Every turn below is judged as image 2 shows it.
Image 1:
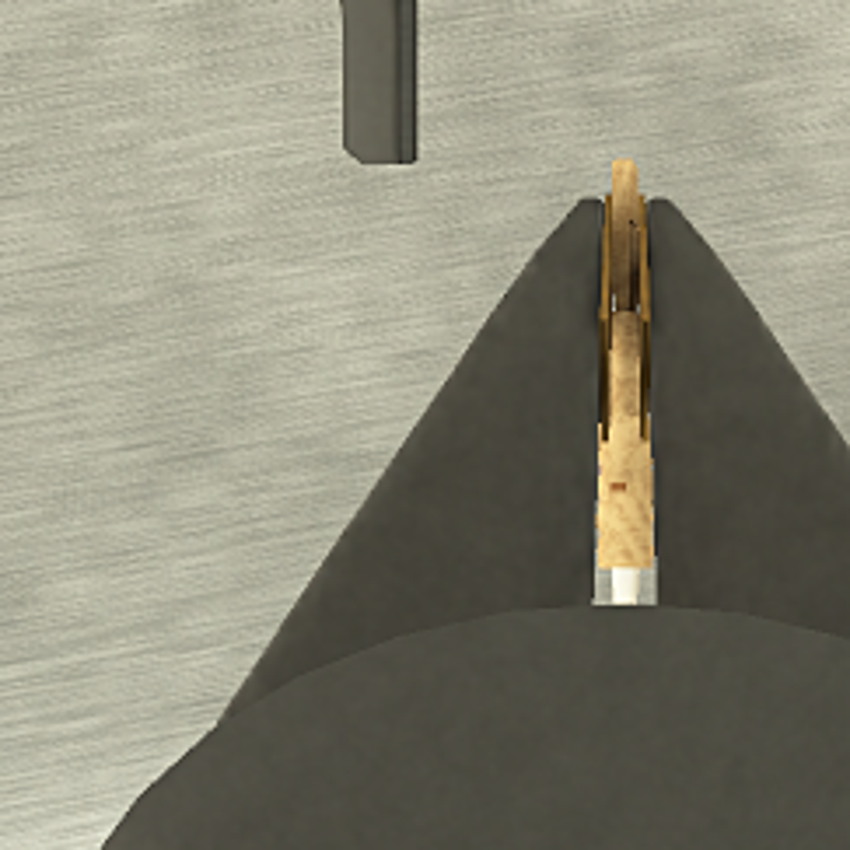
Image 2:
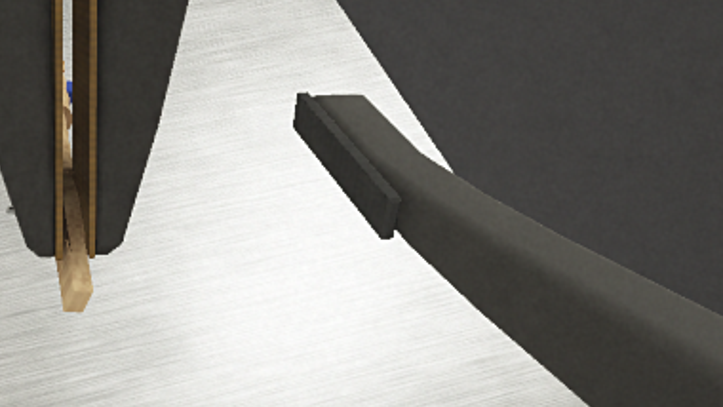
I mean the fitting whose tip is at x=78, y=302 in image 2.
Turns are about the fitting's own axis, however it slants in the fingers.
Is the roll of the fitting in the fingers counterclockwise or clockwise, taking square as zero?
Clockwise
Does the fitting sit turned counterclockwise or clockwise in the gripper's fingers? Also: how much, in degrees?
11.3° clockwise
